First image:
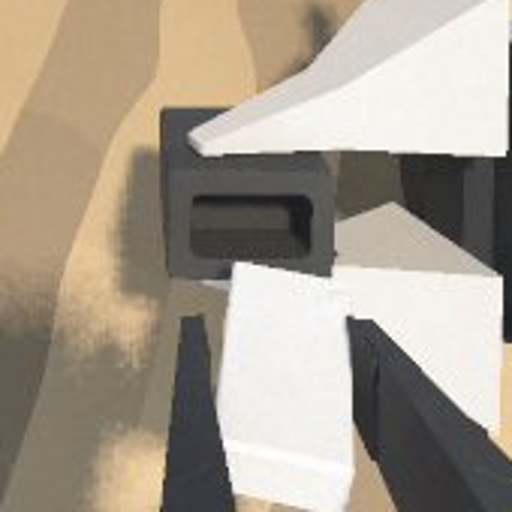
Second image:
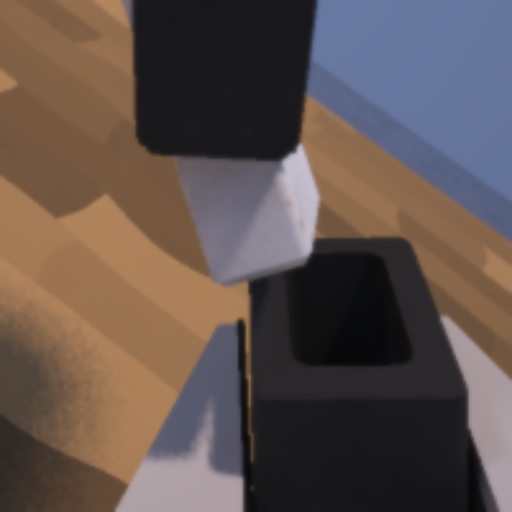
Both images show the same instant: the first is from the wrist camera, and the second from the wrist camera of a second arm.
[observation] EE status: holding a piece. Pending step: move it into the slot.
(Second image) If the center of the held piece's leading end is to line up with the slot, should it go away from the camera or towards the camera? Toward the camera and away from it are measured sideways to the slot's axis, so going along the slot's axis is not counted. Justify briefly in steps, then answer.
The second image: tip at (273, 243), slot at (342, 302)
The first image: tip at (287, 290), slot at (251, 226)
Let g be the gap along the axis, d the offset away from the second image's camera, and s the offset to the right in the second image
s ≈ -6.5 mm
In the second image it looks 4.8 mm out along the axis: 0.86 g + 0.51 d + 0.02 s = 4.8
In the first image it looks 2.3 mm across the axis (right is positive): -0.92 d + 0.39 s = 2.3
Solving: g = 8.8 mm, d = -5.3 mm
Answer: away
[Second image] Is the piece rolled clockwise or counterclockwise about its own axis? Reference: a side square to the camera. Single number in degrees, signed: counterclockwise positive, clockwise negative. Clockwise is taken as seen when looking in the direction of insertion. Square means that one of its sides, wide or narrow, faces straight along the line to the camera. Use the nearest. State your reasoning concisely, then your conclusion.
Across its tip, its midline runs from (237, 254) to (310, 232)
Square to the camera, that would run from (237, 256) to (310, 230)
So it's rolled about 11° clockwise
Answer: -11
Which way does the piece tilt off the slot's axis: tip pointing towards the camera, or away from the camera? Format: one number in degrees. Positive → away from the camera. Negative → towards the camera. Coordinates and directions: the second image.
-10
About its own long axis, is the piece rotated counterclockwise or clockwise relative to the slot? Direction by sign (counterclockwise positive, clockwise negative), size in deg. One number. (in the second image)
-6
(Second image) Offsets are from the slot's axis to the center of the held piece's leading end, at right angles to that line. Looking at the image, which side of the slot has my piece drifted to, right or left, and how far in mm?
Left, 6.5 mm
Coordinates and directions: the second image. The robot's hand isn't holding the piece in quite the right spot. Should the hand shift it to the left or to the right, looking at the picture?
It should shift it to the right.
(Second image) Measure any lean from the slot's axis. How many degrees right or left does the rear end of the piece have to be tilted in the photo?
18° right.
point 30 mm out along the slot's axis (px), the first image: (278, 310)
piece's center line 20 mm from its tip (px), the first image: (281, 391)
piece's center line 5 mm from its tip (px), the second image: (256, 192)
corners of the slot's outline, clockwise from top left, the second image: (282, 253), (381, 252), (417, 365), (292, 366)
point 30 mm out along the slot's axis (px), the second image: (338, 9)
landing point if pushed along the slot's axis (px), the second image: (275, 331)
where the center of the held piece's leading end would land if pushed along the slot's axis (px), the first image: (279, 266)
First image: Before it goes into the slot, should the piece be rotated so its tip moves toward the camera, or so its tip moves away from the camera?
It should be rotated so its tip moves away from the camera.
